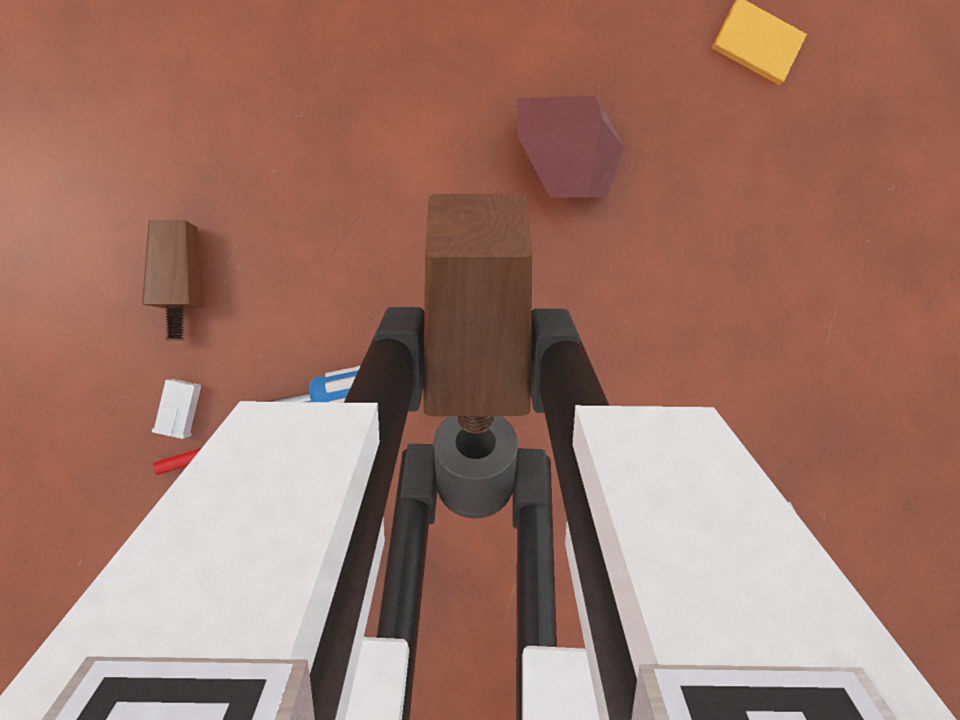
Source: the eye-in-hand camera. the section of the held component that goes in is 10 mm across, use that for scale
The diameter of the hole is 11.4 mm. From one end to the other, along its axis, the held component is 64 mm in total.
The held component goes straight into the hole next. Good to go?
Yes. It's lined up and straight, so slide it straight in.
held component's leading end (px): (475, 419)
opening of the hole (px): (475, 441)
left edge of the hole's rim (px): (455, 441)
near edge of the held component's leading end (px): (475, 434)
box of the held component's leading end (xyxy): [458, 404, 493, 433]
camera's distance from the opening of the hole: 17.8 cm
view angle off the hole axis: 33°
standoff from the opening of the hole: 10.9 mm
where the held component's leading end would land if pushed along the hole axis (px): (475, 441)
